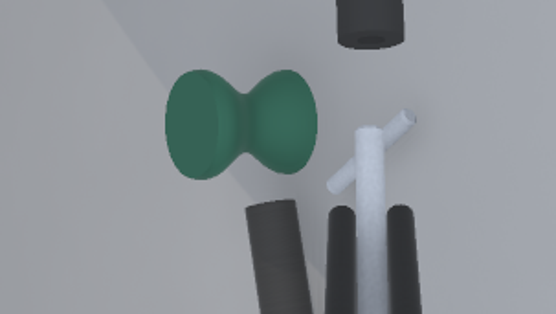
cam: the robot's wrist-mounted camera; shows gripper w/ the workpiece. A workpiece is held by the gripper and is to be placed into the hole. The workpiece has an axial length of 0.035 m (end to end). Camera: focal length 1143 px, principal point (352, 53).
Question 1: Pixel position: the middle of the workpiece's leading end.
(369, 127)

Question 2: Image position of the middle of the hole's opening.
(371, 40)

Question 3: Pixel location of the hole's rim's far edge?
(371, 44)

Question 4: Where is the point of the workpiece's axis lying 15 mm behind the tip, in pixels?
(371, 224)

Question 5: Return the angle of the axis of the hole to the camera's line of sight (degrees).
73

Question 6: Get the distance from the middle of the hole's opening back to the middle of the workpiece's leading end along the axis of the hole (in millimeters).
14.8

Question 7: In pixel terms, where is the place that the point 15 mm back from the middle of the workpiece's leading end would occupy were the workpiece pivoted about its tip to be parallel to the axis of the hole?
(373, 225)

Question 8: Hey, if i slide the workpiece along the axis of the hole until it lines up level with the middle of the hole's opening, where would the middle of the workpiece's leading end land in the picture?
(365, 35)

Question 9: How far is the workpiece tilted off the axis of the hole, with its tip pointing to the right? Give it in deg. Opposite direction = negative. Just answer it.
1

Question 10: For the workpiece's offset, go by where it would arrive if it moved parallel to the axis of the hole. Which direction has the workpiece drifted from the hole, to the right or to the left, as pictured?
It has drifted to the left.

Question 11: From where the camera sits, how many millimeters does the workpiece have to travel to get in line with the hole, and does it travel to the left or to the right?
0.9 mm, to the right

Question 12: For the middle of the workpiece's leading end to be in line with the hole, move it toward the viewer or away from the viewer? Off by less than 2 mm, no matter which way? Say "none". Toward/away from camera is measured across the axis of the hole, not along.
Away

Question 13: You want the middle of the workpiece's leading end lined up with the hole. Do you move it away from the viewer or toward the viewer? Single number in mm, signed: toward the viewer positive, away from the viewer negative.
-2.9

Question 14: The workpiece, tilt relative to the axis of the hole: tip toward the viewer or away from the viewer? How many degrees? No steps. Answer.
2° away
